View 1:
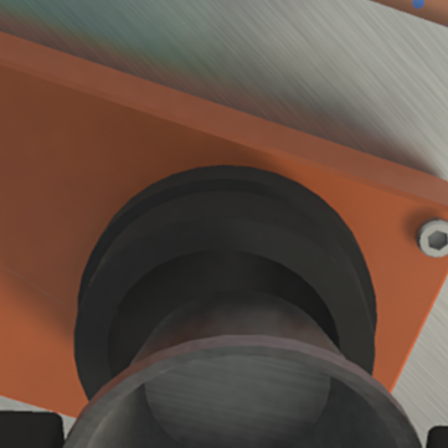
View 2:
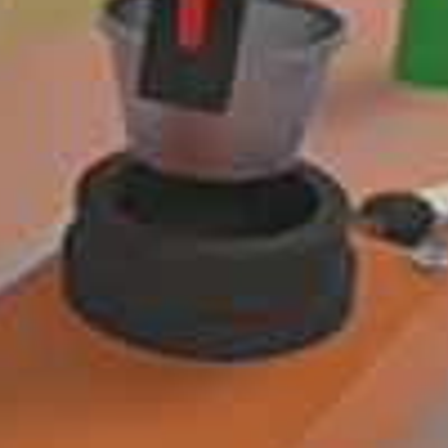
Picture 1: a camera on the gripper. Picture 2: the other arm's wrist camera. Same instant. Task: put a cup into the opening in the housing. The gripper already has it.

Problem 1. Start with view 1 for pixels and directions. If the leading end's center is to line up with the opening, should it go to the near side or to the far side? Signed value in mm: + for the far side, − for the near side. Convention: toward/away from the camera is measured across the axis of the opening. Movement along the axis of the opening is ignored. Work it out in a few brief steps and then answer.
View 1: leading end at (237, 378), opening at (223, 356)
View 2: leading end at (212, 148), opening at (212, 192)
Let g be the gap along the axis, d the offset away from view 1's camera, and s the offset to the right in view 1
s ≈ 2.3 mm
In view 1 it looks 2.9 mm out along the axis: 0.56 g + 0.83 d - 0.02 s = 2.9
In view 2 it looks 7.3 mm out along the axis: 0.91 g - 0.08 d + 0.41 s = 7.3
Solving: g = 6.9 mm, d = -1.1 mm
Answer: 1.1
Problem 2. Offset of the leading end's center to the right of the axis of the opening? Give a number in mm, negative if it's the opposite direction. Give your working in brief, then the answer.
Leading end at (237, 378), opening at (223, 356)
Gap along the axis ≈ 6.9 mm
Pushed straight in, it lands at (238, 351)
Its miss has a component of 15.2 px right
Scale that way ≈ 6.49 px/mm
Offset = 15.2 / 6.49 = 2.3 mm
Answer: 2.3
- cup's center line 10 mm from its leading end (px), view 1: (239, 426)
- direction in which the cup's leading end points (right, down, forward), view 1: [-0.02, -0.29, 0.96]
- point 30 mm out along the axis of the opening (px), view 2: (224, 25)
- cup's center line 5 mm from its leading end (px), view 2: (214, 121)
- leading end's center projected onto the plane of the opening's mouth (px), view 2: (209, 186)
